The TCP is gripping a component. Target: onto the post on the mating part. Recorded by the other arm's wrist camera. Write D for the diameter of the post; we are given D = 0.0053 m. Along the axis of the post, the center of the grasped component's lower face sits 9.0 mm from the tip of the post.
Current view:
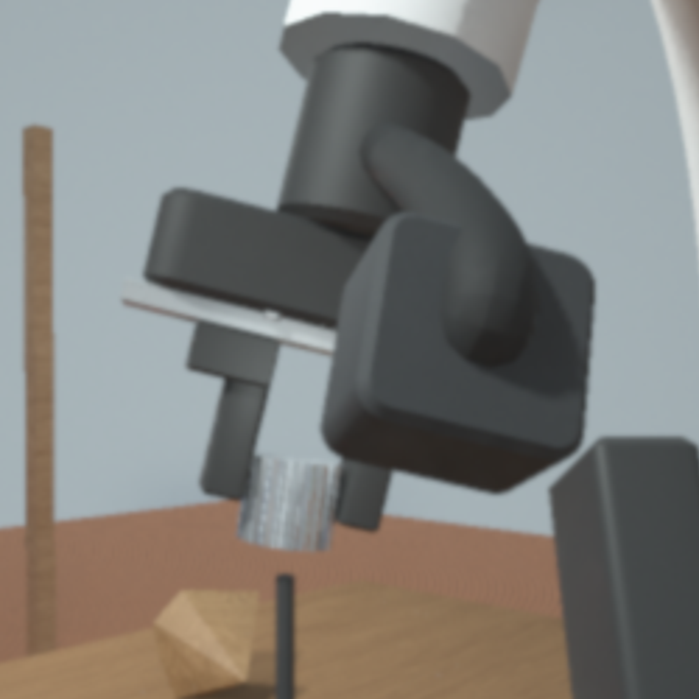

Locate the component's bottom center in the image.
[283, 542]

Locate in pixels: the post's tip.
[285, 575]

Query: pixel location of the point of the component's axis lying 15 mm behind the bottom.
[290, 487]

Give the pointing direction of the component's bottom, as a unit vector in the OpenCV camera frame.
[-0.12, 0.99, 0.03]

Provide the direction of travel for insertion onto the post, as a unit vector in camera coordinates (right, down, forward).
[0.00, 1.00, 0.05]

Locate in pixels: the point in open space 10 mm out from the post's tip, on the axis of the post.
[285, 539]

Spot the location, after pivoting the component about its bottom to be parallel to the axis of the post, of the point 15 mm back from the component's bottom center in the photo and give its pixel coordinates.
[284, 487]

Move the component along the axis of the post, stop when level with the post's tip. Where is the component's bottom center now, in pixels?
[283, 574]

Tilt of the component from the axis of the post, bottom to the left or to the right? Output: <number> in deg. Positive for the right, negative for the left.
-7

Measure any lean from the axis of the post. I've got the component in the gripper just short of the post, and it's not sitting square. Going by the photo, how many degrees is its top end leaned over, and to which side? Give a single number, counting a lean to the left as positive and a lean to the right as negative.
-7°

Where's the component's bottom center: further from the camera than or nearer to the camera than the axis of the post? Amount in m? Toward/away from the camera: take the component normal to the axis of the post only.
Unclear from this view: probably between 0.0100 m nearer and 0.0060 m further. A closer look or another angle would help.

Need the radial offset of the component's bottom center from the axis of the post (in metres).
0.0011
